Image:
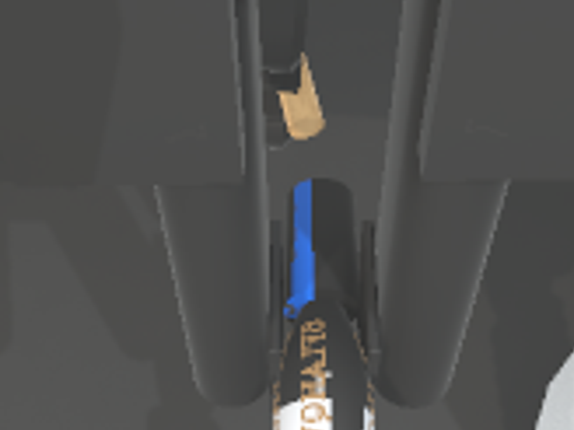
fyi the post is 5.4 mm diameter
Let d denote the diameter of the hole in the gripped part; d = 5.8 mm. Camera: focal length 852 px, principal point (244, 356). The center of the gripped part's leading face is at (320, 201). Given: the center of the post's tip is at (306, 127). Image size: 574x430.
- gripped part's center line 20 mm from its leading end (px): (321, 311)
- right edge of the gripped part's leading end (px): (354, 195)
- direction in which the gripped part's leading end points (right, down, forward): [0.04, -0.85, 0.53]
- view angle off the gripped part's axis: 48°
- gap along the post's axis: 11.8 mm
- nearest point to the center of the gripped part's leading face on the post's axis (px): (325, 194)
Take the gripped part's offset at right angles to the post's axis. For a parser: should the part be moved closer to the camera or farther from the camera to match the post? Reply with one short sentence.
It should be moved closer to the camera.
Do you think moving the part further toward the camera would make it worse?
No
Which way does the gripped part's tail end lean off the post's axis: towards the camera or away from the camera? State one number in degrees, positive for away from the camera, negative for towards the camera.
-15
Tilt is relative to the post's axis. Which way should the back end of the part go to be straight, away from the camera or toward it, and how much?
Away from the camera, 15 degrees.
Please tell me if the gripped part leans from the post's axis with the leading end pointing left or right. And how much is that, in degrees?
11° right
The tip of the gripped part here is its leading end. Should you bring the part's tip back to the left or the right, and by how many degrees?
The left, 11°
